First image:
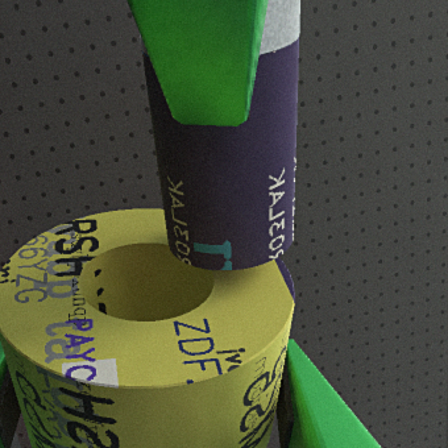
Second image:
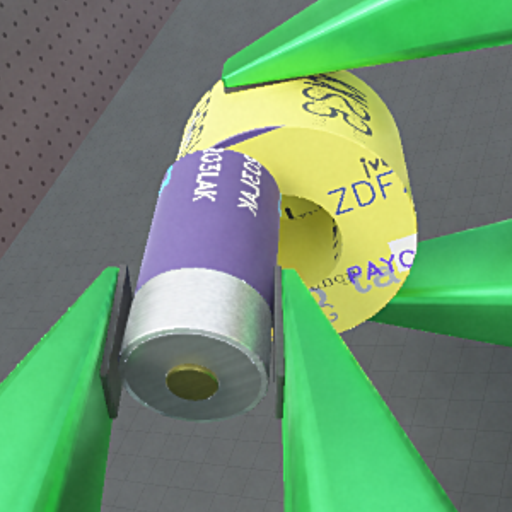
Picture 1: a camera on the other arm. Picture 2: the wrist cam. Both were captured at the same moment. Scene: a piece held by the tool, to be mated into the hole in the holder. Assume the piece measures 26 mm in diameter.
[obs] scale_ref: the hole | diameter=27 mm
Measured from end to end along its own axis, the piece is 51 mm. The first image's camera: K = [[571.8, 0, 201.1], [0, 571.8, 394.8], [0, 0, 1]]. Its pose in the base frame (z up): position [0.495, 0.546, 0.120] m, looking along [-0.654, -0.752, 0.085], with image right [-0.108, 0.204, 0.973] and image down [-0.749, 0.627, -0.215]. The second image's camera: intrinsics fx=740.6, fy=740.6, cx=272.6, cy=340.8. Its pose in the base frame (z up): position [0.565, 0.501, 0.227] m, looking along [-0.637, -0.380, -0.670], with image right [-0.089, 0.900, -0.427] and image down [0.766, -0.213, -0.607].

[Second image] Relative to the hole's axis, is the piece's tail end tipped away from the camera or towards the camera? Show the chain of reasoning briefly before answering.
If it were straight, the piece would be seen about 31° from end-on
It's seen about 38° from end-on
Its tail end leans 38 - 31 = 7° away from the camera, so its tip points towards the camera
=> away
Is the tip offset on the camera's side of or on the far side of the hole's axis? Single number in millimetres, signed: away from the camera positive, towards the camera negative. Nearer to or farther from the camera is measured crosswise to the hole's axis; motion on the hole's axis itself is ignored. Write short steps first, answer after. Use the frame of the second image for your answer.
The second image: tip at x=221, y=199, hole at x=284, y=246
The first image: tip at x=230, y=238, hole at x=146, y=279
Let g be the gap along the axis, d the offset away from the second image's camera, and s the offset to the right in the second image
s ≈ -15.1 mm
In the second image it looks -9.5 mm out along the axis: 0.56 g + 0.83 d + 0.06 s = -9.5
In the first image it looks 7.7 mm out along the axis: 0.82 g + 0.23 d - 0.52 s = 7.7
Solving: g = 3.4 mm, d = -12.6 mm
=> -12.6
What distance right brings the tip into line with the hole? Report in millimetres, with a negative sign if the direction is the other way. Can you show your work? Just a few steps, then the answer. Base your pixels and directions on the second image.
Tip at x=221, y=199, hole at x=284, y=246
Gap along the axis ≈ 3.5 mm
Pushed straight in, it lands at x=222, y=190
Its miss has a component of 66.8 px left
Scale that way ≈ 4.44 px/mm
Offset = 66.8 / 4.44 = 15.0 mm
=> 15.0
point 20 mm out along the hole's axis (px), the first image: x=142, y=182
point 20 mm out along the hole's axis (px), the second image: x=281, y=299
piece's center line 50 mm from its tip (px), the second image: x=192, y=379
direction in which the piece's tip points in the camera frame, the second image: [0.05, -0.75, 0.67]
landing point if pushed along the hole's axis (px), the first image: x=229, y=253
